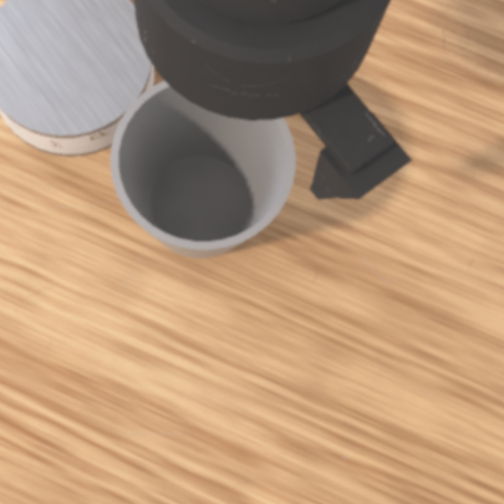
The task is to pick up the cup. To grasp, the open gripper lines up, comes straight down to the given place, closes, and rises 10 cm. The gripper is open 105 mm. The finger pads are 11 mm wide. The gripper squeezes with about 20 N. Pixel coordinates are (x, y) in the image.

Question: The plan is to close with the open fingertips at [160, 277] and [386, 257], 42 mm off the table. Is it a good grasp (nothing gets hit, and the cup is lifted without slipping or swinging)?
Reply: No.
